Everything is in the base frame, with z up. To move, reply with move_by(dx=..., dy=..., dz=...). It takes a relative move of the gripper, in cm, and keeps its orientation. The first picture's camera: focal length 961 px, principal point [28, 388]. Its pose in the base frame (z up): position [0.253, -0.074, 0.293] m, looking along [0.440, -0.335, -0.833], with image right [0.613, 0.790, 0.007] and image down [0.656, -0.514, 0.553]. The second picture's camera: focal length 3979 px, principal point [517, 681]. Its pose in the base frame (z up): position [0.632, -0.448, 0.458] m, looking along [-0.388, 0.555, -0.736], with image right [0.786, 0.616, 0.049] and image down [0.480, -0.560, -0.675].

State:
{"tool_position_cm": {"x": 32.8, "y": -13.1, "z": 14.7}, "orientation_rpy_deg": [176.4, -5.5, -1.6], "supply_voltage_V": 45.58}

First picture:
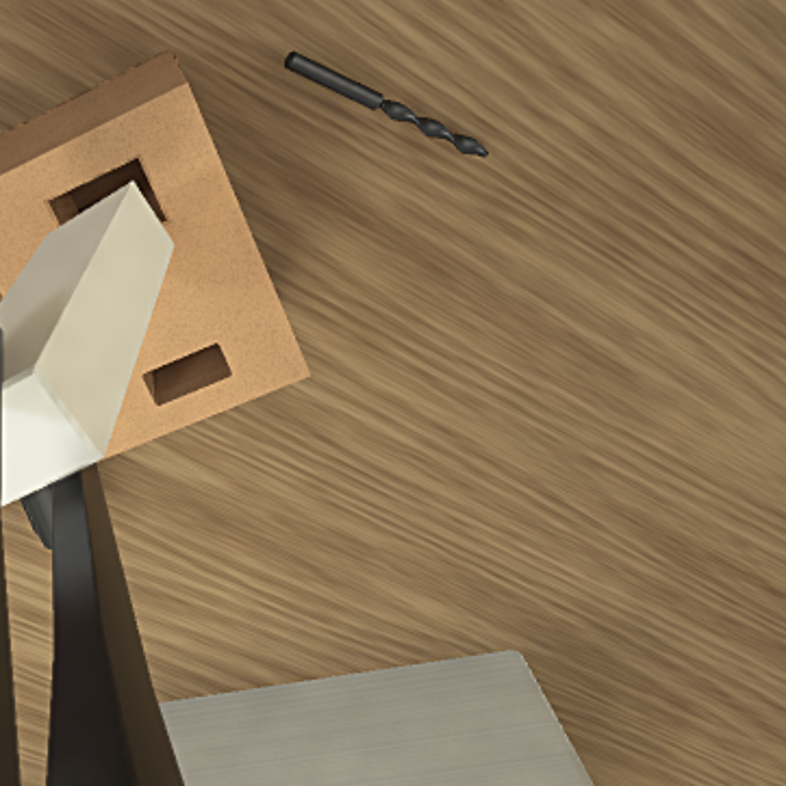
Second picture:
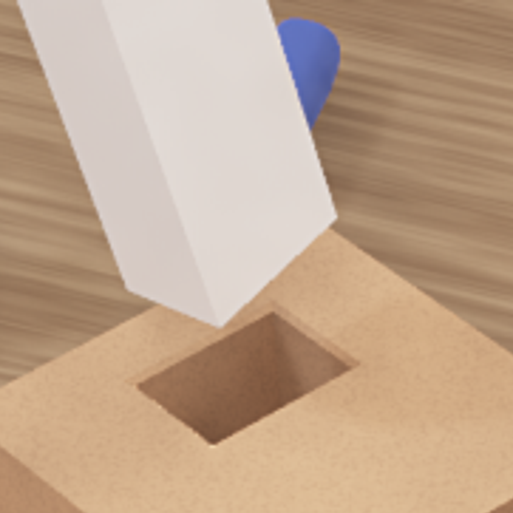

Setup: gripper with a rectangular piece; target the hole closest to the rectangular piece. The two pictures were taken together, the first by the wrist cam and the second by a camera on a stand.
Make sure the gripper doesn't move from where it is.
move_by(dx=0.0, dy=0.0, dz=0.0)
